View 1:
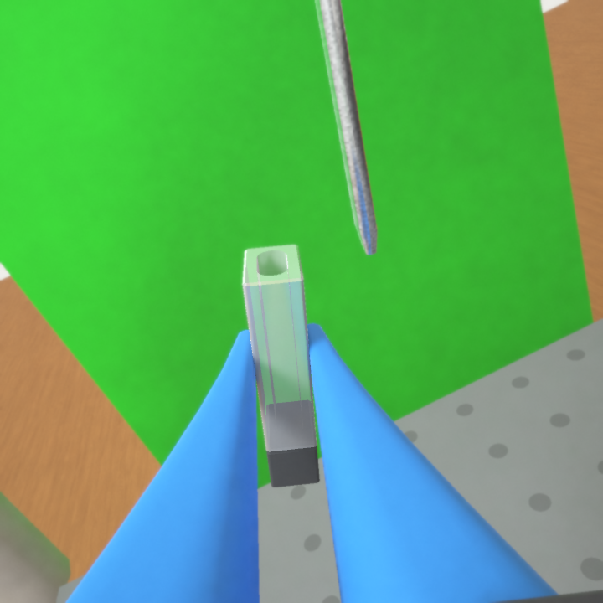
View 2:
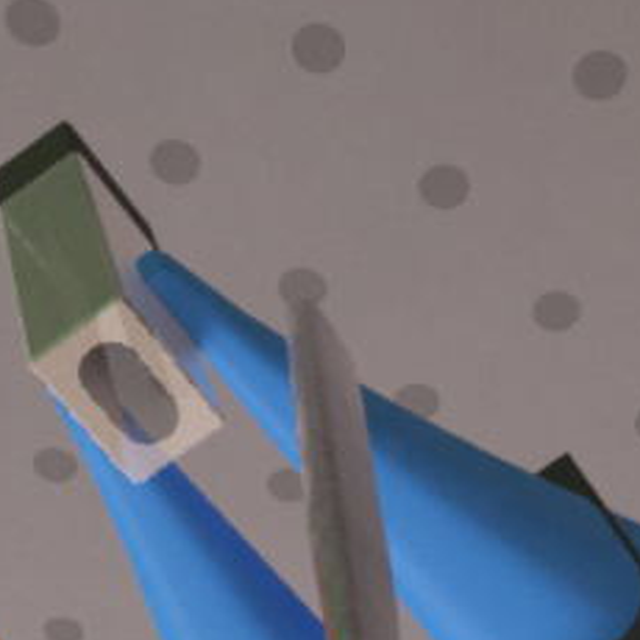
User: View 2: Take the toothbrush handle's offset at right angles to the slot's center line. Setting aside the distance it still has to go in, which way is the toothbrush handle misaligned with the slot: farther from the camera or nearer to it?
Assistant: Nearer

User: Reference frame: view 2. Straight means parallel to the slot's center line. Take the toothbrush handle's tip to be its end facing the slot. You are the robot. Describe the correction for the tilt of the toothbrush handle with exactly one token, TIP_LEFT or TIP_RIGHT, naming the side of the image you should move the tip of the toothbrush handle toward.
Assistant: TIP_LEFT

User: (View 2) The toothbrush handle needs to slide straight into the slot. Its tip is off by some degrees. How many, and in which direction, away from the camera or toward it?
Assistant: 3 degrees, away from the camera.

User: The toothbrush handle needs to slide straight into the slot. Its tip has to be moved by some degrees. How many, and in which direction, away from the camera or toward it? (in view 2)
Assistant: 3 degrees, toward the camera.

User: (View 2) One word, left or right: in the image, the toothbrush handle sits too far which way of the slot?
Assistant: right
